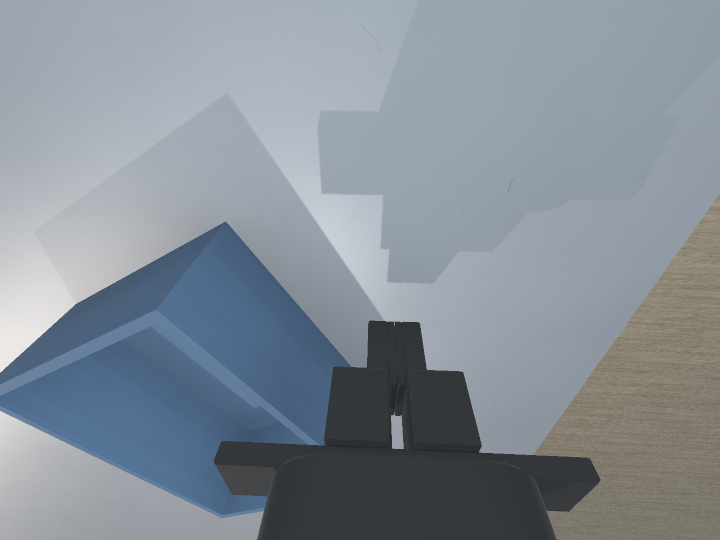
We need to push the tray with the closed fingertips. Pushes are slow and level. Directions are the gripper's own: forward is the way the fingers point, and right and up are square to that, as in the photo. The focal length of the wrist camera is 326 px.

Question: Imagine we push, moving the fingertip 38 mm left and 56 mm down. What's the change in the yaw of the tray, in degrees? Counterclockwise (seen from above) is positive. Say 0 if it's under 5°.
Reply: -27

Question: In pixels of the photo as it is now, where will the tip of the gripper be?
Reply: (311, 410)
